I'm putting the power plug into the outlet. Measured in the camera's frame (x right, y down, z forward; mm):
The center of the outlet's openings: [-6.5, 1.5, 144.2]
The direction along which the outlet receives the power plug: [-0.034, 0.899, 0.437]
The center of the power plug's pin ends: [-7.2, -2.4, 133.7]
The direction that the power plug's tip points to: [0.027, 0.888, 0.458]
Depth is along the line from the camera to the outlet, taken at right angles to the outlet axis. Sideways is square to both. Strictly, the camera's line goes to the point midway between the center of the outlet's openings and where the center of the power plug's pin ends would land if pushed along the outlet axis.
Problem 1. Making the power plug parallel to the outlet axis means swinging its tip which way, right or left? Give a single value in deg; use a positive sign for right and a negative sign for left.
-4

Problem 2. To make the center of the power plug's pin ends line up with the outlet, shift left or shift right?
Right

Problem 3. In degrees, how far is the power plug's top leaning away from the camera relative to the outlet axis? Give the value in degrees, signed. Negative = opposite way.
-1

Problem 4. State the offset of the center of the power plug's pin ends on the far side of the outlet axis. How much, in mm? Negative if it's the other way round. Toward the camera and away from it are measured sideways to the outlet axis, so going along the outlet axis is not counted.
-8
